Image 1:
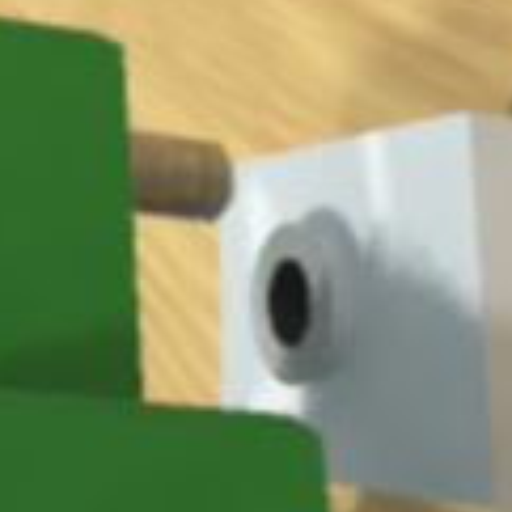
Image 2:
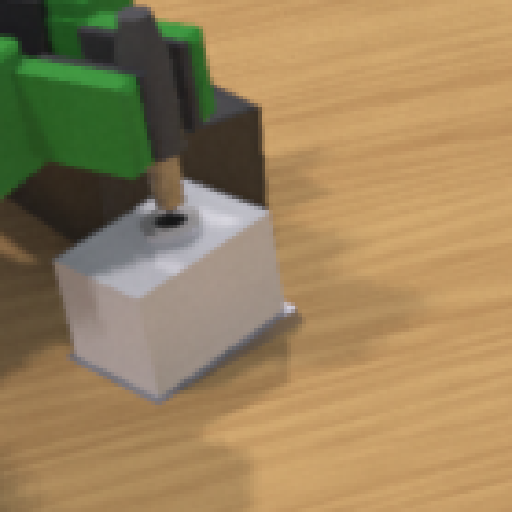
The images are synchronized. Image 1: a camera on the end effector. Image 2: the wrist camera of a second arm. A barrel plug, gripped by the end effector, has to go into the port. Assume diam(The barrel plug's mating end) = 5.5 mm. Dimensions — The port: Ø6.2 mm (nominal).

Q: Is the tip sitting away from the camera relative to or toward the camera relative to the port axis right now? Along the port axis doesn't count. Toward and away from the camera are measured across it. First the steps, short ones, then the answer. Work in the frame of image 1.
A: Image 1: tip at [222, 183], port at [289, 302]
Image 2: tip at [170, 205], port at [170, 220]
Let g be the gap along the axis, d the offset away from image 1's camera, and s the offset downward in image 1
s ≈ -7.4 mm
In image 1 it looks 4.6 mm out along the axis: 0.86 g + 0.51 d + 0.02 s = 4.6
In image 2 it looks 0.6 mm across the axis (right is positive): 0.85 d - 0.52 s = 0.6
Solving: g = 7.8 mm, d = -3.8 mm
=> Toward

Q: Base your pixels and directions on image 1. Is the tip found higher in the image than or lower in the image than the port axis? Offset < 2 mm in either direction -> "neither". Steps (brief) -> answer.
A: Tip at [222, 183], port at [289, 302]
Gap along the axis ≈ 7.9 mm
Pushed straight in, it lands at [322, 196]
Its miss has a component of 109.8 px up in the image
Scale that way ≈ 14.82 px/mm
Offset = 109.8 / 14.82 = 7.4 mm
=> Higher

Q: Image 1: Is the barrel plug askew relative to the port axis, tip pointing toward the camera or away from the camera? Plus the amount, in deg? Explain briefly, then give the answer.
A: If it were straight, the barrel plug would be seen about 62° from end-on
It's seen about 62° from end-on
Its rear end leans 62 - 62 = 0°
=> 0°
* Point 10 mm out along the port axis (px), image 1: [162, 289]
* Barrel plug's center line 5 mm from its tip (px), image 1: [156, 174]
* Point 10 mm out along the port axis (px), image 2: [160, 172]
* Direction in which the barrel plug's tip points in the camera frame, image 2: [0.19, 0.83, 0.52]
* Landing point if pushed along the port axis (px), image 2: [178, 244]
